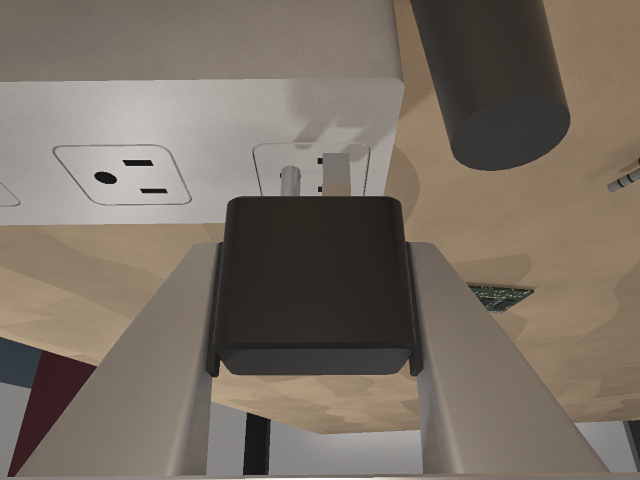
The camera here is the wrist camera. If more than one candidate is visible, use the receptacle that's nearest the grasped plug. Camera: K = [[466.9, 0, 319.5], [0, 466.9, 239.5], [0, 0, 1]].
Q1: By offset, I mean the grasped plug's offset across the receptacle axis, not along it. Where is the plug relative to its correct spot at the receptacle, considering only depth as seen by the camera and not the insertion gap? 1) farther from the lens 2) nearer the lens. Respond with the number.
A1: 2
